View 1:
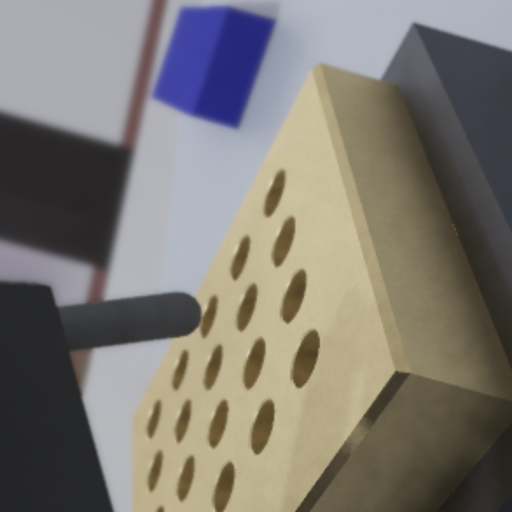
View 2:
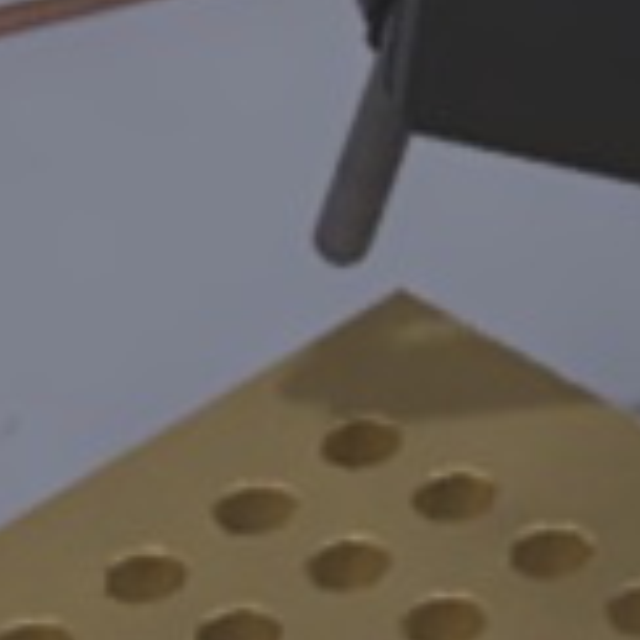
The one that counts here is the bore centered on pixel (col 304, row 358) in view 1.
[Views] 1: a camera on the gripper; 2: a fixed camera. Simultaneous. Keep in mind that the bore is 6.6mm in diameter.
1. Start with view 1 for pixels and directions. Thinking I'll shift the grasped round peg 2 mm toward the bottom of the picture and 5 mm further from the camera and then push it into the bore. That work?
No. Tilt the grasped round peg's back end 22° toward the top of the picture and 10° further from the camera, pivoting on its leading end. Then make that move, and slide it straight in.
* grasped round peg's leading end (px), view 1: [199, 311]
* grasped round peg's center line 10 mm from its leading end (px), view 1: [108, 323]
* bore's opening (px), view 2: [360, 442]
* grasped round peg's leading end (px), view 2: [334, 261]
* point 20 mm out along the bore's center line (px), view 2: [333, 242]
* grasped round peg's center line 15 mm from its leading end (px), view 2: [390, 105]
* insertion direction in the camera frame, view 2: [-0.01, 0.83, 0.55]
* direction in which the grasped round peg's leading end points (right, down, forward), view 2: [-0.38, 0.84, 0.38]
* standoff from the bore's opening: 14 mm
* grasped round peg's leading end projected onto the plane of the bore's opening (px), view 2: [353, 401]
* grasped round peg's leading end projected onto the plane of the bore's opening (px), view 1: [328, 347]
